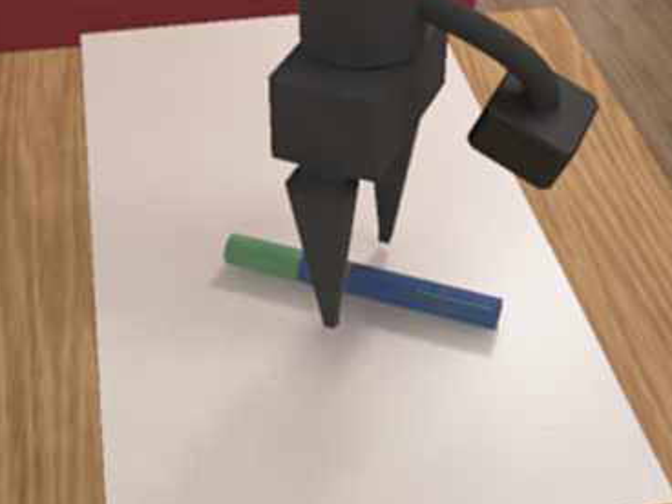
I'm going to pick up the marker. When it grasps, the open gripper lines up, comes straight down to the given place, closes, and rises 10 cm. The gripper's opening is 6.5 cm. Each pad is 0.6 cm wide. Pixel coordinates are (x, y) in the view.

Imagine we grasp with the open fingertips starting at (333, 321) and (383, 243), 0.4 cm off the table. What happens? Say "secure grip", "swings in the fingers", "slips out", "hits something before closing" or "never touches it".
secure grip
